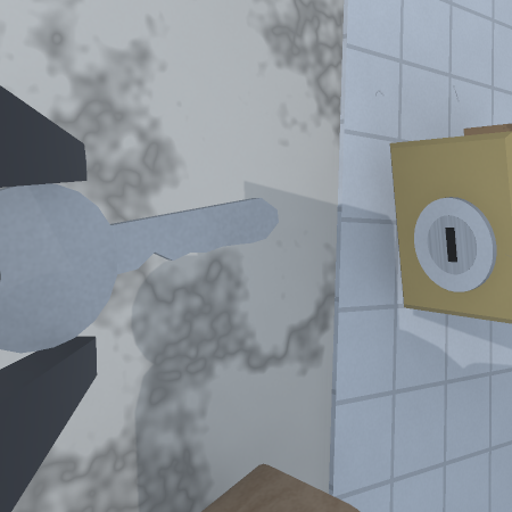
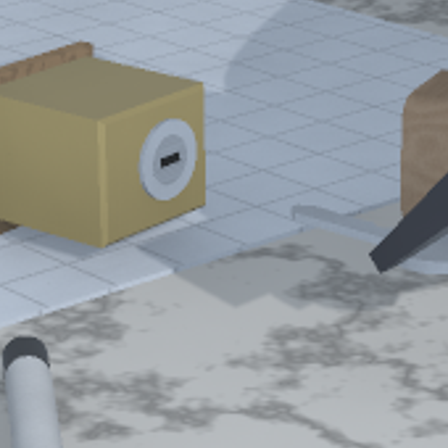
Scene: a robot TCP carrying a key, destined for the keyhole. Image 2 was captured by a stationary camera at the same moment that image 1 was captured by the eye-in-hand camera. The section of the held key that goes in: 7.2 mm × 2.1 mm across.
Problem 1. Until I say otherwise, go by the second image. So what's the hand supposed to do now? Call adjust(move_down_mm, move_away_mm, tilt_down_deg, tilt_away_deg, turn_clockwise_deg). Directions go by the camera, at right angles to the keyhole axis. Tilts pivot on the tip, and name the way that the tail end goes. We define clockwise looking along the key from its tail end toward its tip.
adjust(-4.3, 11.8, -1, -3, -1)
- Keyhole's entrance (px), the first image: [451, 244]
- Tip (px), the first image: [274, 215]
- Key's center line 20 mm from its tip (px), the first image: [170, 237]
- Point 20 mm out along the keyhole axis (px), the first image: [391, 259]
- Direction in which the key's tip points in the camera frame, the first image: [0.78, -0.11, 0.62]
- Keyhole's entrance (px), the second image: [170, 159]
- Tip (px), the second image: [293, 210]
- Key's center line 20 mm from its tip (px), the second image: [362, 229]
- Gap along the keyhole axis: 49.8 mm
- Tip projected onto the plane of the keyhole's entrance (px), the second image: [137, 169]
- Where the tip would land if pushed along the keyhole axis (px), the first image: [449, 188]
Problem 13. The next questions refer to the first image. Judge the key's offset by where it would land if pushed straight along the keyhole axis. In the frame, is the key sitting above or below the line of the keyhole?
Above
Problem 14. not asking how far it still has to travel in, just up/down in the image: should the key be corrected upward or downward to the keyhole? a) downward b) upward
a
